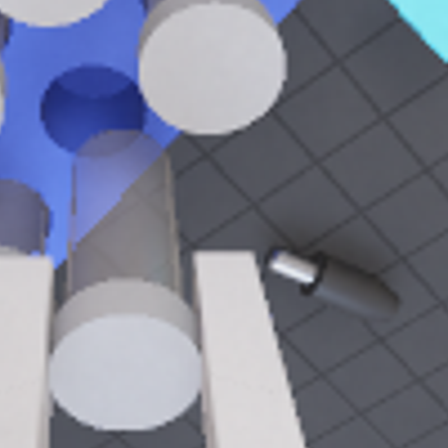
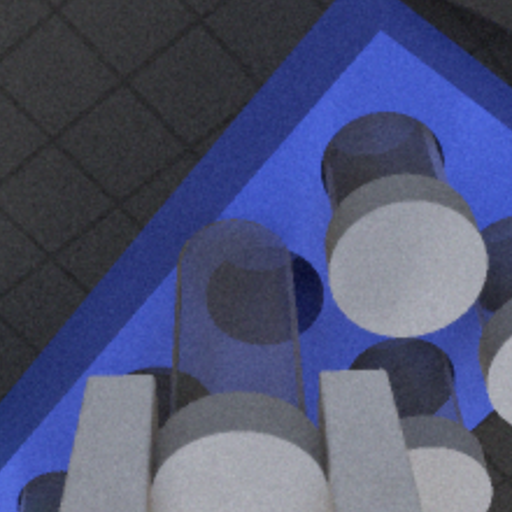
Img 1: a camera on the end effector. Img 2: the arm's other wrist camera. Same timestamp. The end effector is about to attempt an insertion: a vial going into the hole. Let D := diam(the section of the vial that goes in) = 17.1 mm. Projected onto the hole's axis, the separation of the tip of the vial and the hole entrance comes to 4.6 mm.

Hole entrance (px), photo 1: (93, 112)
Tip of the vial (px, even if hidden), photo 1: (121, 168)
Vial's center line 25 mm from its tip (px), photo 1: (123, 255)
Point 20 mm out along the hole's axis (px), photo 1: (92, 174)
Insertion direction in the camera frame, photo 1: [-0.02, -0.50, 0.86]
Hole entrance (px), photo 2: (264, 297)
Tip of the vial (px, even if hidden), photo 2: (234, 265)
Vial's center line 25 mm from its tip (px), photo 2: (236, 365)
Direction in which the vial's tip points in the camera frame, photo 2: [-0.02, -0.50, 0.86]
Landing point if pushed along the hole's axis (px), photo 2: (234, 249)
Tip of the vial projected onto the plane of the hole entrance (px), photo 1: (121, 155)
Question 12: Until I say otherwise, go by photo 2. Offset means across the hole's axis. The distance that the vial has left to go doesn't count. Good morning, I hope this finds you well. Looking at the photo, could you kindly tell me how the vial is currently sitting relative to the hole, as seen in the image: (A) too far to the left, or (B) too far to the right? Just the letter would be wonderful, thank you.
A
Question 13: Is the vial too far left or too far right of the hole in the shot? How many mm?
Left, 4.4 mm
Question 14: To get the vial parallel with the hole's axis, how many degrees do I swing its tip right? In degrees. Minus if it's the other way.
0
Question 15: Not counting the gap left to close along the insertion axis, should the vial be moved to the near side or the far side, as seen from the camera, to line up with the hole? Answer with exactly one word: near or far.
far
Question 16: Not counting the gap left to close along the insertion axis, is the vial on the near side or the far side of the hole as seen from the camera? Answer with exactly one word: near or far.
near
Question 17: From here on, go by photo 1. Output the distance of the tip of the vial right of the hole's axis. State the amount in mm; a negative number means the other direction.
4.8
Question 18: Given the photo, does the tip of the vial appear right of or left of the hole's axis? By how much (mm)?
Right, 4.8 mm
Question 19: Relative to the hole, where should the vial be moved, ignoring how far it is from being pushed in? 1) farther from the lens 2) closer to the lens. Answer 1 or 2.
2
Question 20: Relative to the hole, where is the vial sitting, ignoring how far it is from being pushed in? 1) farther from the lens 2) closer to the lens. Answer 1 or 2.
1
